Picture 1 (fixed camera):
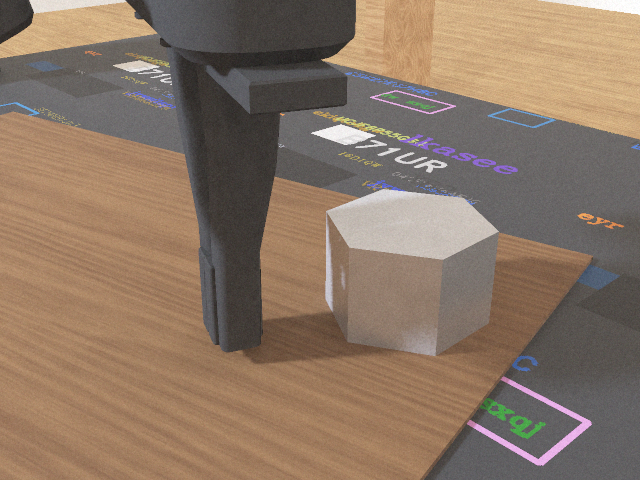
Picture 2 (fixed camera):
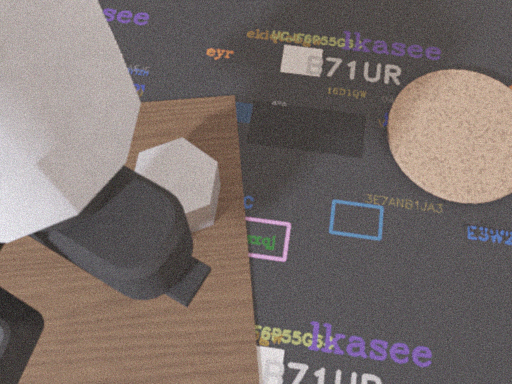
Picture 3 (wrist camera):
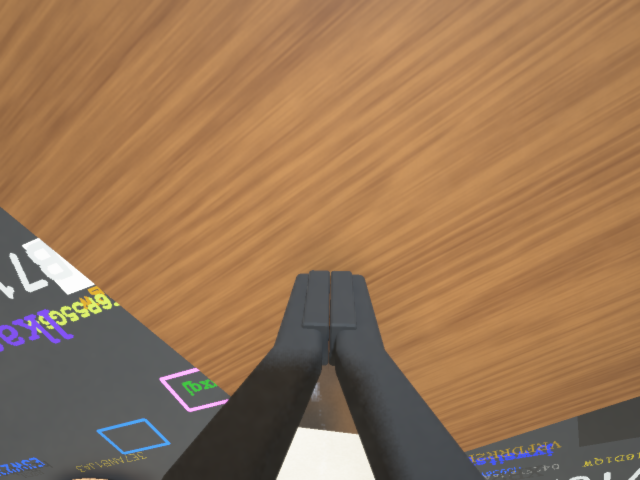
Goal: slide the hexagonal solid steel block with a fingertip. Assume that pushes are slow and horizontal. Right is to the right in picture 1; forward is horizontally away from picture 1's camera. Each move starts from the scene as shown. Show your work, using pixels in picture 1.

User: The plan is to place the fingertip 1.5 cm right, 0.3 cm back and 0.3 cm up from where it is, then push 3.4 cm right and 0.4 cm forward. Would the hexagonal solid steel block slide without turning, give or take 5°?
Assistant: Center of mass: (407, 267)
Path: (287, 326) to (408, 318)
Looking along the push, its line passes 1.7 cm right of the center of mass.
Pushing on the right turns it counterclockwise.
Answer: No

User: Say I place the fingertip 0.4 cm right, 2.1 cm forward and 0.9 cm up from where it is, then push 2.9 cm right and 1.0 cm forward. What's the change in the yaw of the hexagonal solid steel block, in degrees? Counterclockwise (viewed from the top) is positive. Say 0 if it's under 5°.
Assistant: Center of mass: (407, 267)
Path: (250, 269) to (344, 254)
Looking along the push, its line passes 1.7 cm left of the center of mass.
Pushing on the left turns it clockwise.
Answer: -16

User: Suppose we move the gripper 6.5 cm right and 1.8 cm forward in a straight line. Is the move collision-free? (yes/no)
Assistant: Path of the gripper's tip: (232, 329) to (453, 298)
Height above the table: 0.5 cm to 0.5 cm
After 2.5 cm, a finger hits the hexagonal solid steel block at (346, 321).
Answer: no

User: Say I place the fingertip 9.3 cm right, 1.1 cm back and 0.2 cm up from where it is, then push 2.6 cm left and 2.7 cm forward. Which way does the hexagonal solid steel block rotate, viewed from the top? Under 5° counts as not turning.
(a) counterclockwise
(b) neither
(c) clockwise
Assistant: Center of mass: (407, 267)
Path: (575, 346) to (460, 295)
Looking along the push, its line passes 1.0 cm right of the center of mass.
Pushing on the right turns it counterclockwise.
Answer: a

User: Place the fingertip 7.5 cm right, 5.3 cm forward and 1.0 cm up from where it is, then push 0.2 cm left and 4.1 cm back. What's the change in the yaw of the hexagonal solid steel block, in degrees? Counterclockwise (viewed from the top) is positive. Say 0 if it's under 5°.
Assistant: Center of mass: (407, 267)
Path: (468, 222) to (484, 281)
Looking along the push, its line passes 2.2 cm left of the center of mass.
Pushing on the left turns it clockwise.
Answer: -41

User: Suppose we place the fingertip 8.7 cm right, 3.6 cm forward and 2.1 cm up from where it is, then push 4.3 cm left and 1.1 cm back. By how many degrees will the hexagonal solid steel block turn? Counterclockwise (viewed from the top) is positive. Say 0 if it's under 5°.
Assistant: Center of mass: (407, 267)
Path: (520, 210) to (386, 223)
Looking along the push, its line passes 0.8 cm right of the center of mass.
Pushing on the right turns it counterclockwise.
Answer: 24

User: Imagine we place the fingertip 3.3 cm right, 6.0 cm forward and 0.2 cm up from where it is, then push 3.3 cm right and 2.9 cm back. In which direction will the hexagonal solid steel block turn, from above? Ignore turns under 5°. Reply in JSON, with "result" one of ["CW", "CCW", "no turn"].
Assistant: Center of mass: (407, 267)
Path: (344, 231) to (449, 270)
Looking along the push, its line passes 2.0 cm left of the center of mass.
Pushing on the left turns it clockwise.
Answer: {"result": "CW"}

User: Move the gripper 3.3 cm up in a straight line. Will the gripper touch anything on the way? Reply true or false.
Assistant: Path of the gripper's tip: (232, 329) to (227, 222)
Height above the table: 0.5 cm to 3.8 cm
Nothing is in the way.
Answer: false
